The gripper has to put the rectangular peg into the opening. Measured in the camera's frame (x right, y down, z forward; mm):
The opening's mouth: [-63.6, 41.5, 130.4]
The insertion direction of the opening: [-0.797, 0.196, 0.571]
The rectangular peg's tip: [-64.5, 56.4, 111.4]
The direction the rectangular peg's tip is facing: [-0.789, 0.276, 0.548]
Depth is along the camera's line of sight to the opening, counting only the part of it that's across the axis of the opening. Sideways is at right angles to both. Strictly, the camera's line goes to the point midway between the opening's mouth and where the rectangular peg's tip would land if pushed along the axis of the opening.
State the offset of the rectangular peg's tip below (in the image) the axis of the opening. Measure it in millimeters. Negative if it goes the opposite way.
21.3
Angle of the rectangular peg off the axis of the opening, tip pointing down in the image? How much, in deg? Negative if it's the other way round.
5
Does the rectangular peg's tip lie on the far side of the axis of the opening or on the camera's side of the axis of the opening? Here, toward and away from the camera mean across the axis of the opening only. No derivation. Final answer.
camera's side
